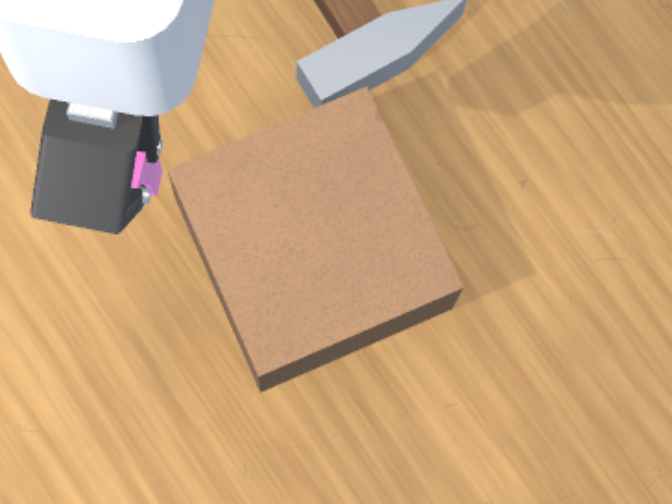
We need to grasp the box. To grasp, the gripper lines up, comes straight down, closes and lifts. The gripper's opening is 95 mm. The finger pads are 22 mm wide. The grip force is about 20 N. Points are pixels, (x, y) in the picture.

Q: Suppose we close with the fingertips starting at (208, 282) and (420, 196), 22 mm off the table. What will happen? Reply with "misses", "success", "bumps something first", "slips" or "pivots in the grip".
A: success
